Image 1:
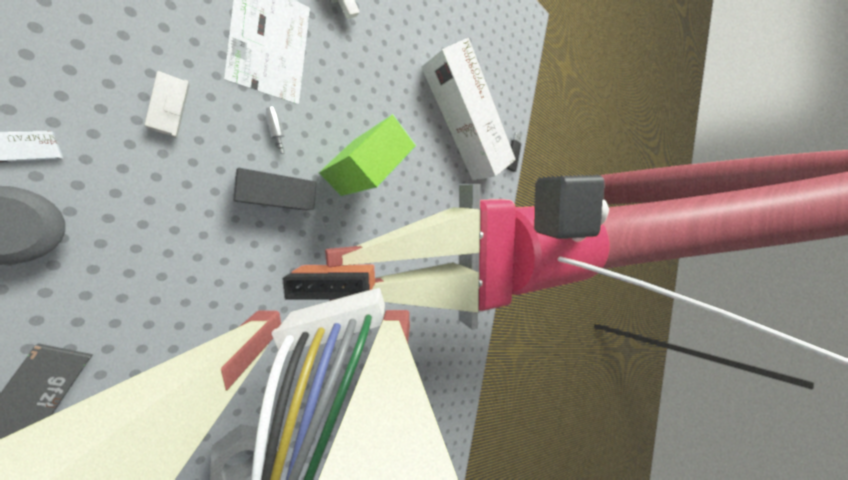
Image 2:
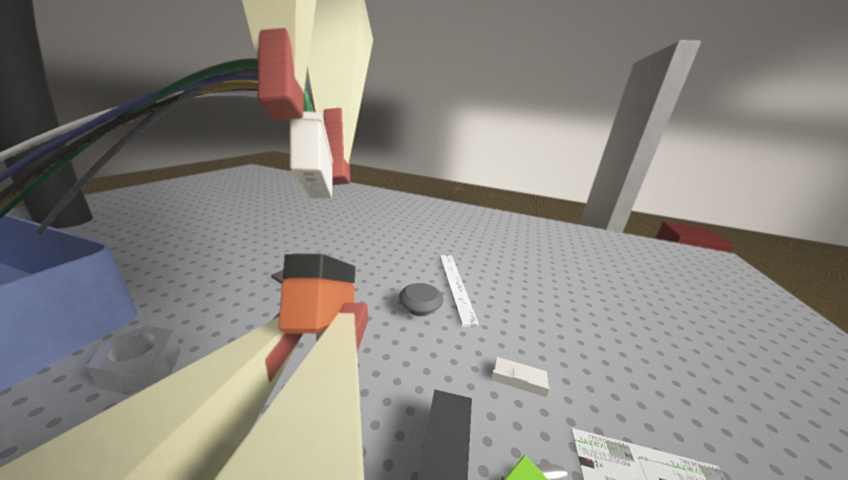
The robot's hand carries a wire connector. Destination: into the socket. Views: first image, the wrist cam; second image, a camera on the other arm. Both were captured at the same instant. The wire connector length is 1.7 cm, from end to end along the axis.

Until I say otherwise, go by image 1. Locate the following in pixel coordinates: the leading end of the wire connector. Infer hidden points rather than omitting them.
[338, 308]
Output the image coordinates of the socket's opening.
[324, 288]
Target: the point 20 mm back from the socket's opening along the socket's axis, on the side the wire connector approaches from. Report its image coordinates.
[308, 303]
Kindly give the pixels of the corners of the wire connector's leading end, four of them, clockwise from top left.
[289, 312], [379, 287], [385, 305], [296, 329]
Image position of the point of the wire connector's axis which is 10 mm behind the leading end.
[333, 319]
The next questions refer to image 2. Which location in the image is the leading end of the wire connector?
[315, 186]
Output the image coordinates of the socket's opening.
[326, 261]
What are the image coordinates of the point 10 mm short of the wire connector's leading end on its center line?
[314, 158]
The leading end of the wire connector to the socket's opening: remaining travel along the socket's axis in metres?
0.0245 m
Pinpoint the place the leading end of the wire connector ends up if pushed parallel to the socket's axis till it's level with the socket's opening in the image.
[310, 256]
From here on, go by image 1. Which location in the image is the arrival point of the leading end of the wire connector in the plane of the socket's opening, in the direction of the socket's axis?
[353, 289]
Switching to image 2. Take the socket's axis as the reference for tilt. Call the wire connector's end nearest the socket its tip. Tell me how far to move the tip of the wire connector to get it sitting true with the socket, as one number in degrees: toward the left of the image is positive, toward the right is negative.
4°
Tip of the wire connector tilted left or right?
Right
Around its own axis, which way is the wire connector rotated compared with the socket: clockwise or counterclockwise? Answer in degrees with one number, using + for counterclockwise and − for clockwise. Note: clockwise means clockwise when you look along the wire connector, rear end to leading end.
13
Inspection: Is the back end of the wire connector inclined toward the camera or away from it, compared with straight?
The back end is inclined 5° toward the camera.
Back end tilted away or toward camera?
toward
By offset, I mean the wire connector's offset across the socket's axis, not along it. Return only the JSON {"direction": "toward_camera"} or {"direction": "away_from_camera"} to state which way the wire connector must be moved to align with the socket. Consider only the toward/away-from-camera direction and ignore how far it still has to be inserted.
{"direction": "away_from_camera"}
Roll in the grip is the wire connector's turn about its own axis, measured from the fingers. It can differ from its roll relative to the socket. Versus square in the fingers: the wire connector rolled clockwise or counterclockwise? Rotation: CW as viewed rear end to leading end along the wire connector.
counterclockwise
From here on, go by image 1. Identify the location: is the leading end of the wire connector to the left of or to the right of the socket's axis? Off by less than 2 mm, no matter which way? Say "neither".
right
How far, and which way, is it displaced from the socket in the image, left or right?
14.5 mm right
